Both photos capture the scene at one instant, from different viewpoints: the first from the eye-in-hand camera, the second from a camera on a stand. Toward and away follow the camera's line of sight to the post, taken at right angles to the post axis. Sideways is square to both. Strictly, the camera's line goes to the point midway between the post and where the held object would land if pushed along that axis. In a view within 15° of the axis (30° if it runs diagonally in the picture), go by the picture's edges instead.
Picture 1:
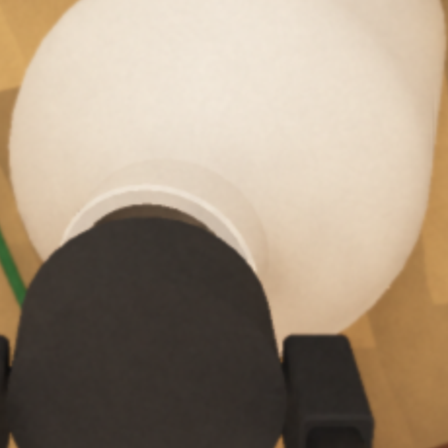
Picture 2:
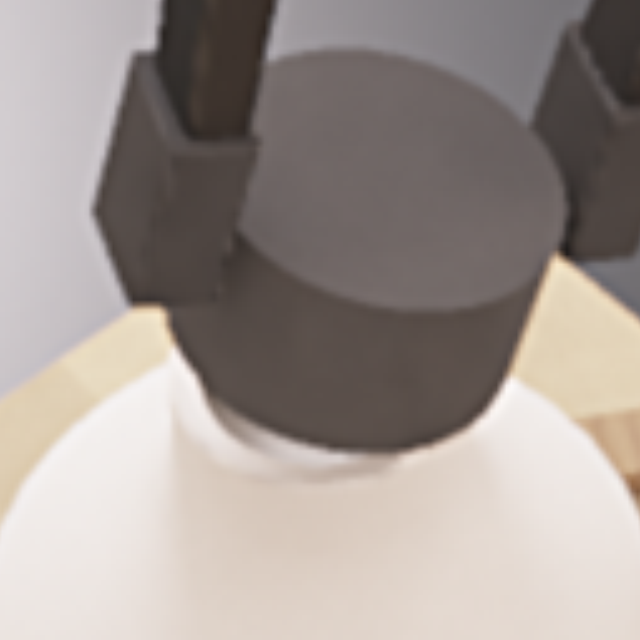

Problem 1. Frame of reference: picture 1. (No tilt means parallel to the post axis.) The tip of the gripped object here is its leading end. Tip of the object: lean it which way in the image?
Right
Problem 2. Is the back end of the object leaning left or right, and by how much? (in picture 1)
Right, 13°
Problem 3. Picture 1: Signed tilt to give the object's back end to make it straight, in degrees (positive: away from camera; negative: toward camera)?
+6°
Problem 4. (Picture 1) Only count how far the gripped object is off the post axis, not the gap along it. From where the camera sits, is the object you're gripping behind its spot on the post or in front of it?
Behind
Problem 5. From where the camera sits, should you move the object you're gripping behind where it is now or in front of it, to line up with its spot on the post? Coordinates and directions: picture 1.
In front
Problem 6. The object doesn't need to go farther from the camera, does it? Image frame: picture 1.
No, it doesn't.
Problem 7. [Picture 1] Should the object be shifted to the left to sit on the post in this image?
Yes
